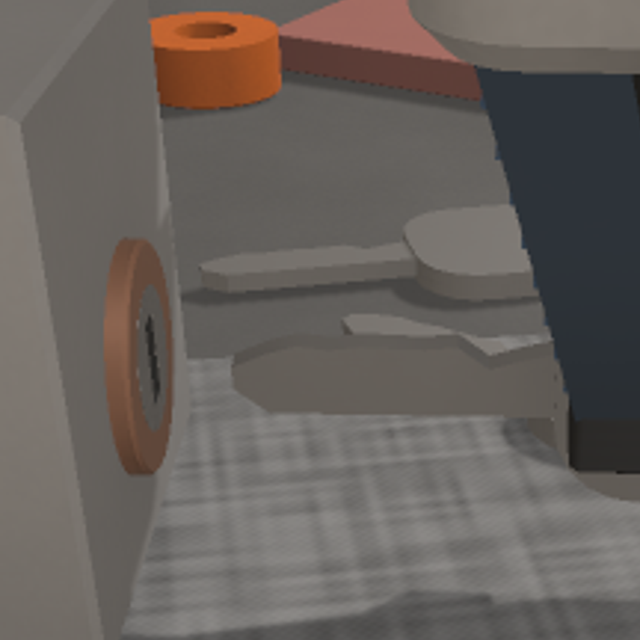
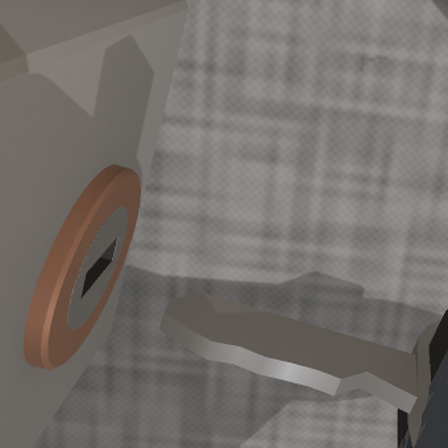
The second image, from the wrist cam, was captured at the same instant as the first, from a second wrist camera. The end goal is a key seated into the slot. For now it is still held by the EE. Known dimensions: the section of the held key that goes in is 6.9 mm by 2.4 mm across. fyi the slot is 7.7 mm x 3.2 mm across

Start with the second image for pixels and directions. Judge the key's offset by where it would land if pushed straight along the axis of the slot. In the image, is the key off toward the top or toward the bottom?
Bottom
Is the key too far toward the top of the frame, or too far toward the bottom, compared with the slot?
Too far toward the bottom
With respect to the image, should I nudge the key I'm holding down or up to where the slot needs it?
up
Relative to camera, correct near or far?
Near
